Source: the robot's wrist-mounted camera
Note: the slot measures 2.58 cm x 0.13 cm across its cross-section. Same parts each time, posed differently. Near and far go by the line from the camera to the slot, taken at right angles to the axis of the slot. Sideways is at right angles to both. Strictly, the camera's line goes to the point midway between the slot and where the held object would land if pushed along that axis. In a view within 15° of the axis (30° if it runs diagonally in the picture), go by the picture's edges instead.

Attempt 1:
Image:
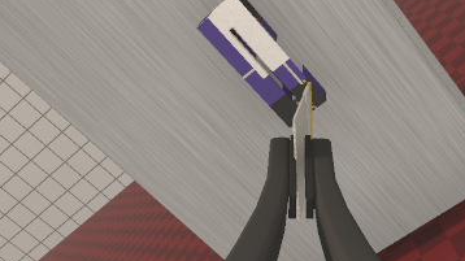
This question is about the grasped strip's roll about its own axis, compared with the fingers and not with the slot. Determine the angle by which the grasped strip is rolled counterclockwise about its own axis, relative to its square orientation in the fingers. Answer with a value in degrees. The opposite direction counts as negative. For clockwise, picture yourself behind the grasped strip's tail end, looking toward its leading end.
+4
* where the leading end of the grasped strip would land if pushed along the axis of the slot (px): (310, 113)
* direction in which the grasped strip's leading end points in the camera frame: [0.14, -0.39, 0.91]
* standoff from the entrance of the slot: 0.9 cm

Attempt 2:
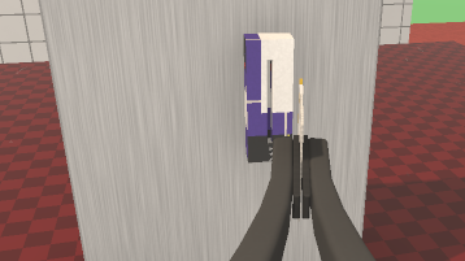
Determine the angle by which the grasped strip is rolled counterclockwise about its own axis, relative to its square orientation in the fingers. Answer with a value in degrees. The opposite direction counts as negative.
0
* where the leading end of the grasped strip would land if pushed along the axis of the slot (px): (290, 102)
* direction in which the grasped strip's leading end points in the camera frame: [-0.01, -0.46, 0.89]
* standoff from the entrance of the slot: 1.5 cm

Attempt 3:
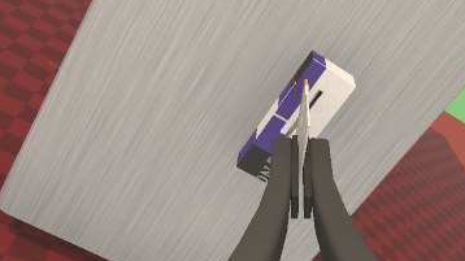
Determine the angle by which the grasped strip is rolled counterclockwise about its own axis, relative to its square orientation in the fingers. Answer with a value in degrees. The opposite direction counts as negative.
-7
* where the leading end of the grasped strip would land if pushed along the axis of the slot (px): (299, 122)
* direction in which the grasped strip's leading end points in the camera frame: [-0.01, -0.46, 0.89]
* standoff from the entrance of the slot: 0.0 cm

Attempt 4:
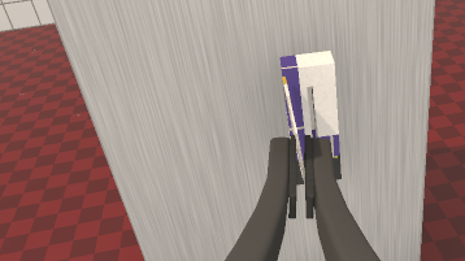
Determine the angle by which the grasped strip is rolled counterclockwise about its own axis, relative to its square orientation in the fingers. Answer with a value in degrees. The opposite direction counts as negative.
+11
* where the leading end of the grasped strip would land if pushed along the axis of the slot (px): (291, 116)
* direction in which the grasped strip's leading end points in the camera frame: [-0.13, -0.54, 0.83]
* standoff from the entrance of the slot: 0.1 cm

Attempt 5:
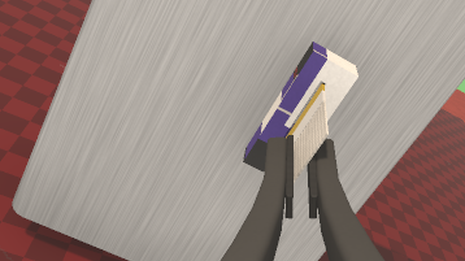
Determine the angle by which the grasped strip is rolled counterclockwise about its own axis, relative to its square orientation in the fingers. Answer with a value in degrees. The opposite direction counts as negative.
-29
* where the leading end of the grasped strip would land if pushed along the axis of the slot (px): (298, 121)
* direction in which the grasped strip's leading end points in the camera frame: [0.00, -0.48, 0.88]
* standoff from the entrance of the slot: 0.0 cm

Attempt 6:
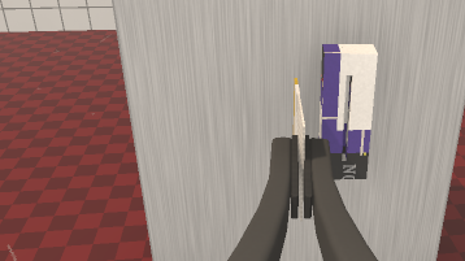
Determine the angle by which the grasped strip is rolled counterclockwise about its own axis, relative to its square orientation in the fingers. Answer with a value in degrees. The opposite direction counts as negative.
0
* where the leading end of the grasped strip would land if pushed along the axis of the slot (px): (294, 120)
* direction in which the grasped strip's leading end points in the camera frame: [-0.08, -0.48, 0.87]
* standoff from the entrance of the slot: 0.1 cm

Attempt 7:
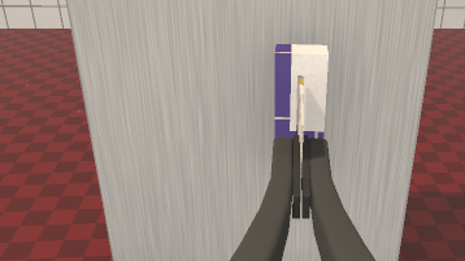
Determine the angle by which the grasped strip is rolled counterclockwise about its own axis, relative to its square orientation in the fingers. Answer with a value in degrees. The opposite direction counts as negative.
0
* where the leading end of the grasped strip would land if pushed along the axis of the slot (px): (299, 121)
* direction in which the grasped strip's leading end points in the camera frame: [-0.01, -0.46, 0.89]
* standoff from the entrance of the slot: 0.1 cm

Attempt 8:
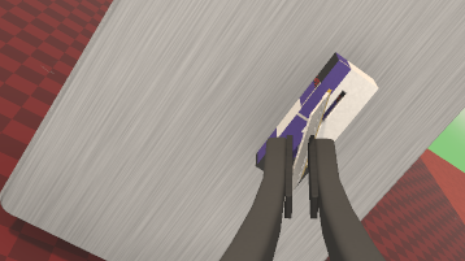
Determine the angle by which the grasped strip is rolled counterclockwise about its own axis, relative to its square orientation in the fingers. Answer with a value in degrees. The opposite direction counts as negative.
-16
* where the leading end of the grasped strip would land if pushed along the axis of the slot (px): (315, 128)
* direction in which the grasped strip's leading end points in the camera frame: [0.21, -0.28, 0.94]
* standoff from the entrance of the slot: 0.2 cm
